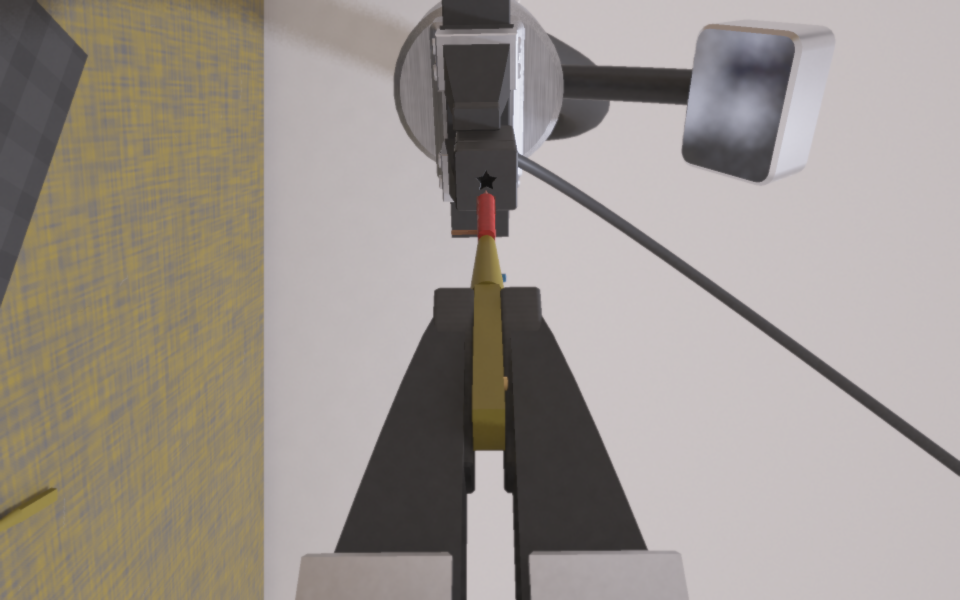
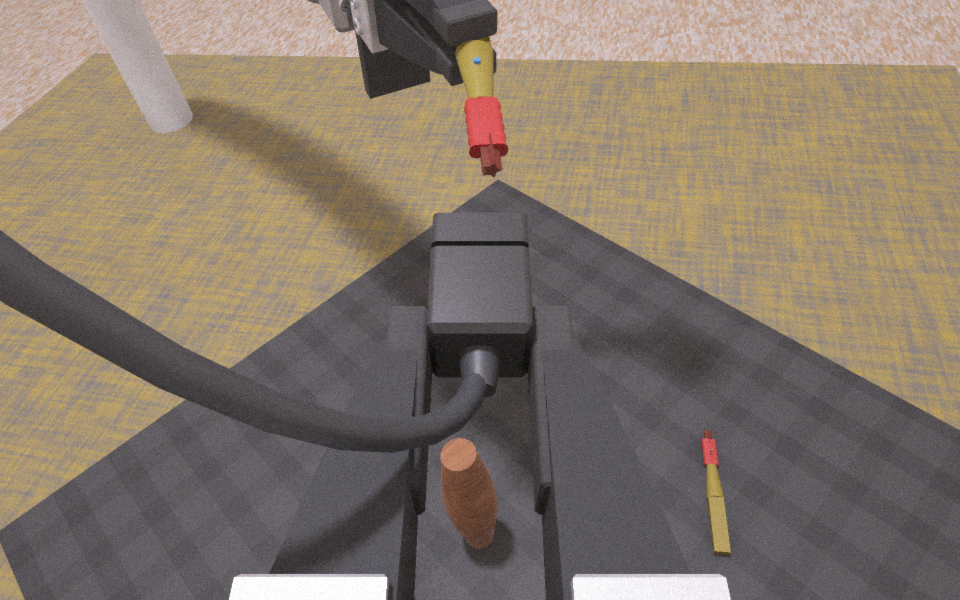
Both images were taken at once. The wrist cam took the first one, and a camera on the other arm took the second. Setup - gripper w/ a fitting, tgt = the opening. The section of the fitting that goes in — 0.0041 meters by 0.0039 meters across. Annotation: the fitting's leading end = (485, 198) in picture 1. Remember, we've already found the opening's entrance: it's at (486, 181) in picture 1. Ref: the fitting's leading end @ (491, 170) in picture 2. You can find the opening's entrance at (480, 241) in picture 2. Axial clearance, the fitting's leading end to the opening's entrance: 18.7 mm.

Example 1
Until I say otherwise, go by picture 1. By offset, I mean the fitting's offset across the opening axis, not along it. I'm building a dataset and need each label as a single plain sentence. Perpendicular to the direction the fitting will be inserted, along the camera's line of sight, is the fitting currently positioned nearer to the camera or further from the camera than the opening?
It is positioned nearer to the camera.

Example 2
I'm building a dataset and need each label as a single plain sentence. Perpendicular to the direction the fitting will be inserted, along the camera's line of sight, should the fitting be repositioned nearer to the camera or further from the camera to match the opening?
It should be repositioned further from the camera.

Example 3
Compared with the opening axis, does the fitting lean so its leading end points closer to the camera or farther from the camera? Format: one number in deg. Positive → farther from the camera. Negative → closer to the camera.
-5.1

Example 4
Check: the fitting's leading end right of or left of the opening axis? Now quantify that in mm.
0.2 mm left

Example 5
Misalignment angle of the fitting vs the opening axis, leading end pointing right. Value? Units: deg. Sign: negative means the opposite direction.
+0.2
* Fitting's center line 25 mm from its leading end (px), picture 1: (486, 256)
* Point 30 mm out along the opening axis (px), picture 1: (487, 228)
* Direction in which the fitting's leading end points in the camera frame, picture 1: [0.00, -0.57, 0.82]
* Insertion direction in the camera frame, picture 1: [0.00, -0.49, 0.87]
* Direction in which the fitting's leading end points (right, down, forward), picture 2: [0.09, 0.80, -0.59]
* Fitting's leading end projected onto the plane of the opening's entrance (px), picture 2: (492, 242)
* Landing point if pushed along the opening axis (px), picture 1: (485, 172)

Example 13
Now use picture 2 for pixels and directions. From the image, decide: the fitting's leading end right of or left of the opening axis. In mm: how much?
2.3 mm right
